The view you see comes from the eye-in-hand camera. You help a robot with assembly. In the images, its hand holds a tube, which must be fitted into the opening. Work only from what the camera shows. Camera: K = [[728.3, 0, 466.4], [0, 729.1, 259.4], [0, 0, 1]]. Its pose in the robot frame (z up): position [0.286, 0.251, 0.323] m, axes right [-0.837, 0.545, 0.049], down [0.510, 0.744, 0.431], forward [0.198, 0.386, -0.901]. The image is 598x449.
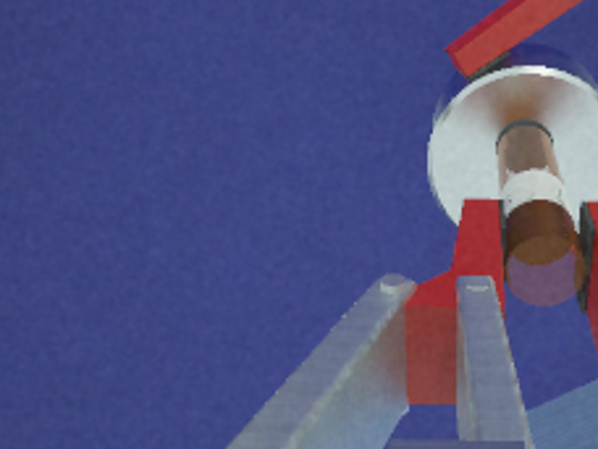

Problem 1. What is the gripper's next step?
It's lined up and straight, so guide it straight in.
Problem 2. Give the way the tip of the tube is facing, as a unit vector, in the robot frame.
[-0.07, 0.00, -1.00]
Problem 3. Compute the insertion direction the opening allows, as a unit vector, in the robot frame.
[-0.07, 0.00, -1.00]
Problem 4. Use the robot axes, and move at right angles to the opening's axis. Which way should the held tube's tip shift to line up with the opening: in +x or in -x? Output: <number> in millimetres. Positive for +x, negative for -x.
0
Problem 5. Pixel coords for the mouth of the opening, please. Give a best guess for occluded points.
(524, 147)
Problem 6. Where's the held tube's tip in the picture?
(524, 151)
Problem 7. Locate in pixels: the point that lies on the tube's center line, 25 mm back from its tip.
(529, 181)
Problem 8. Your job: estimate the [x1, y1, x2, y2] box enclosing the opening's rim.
[495, 119, 553, 174]
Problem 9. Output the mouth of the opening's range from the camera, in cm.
23.6 cm
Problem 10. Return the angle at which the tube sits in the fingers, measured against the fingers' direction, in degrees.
0.0
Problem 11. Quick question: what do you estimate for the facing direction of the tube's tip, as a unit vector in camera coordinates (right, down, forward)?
[0.01, -0.47, 0.88]
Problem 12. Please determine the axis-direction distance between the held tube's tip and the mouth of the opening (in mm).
4
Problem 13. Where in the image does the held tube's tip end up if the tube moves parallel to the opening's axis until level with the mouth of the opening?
(524, 148)
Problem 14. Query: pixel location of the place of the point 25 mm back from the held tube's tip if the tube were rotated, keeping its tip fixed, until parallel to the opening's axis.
(529, 181)
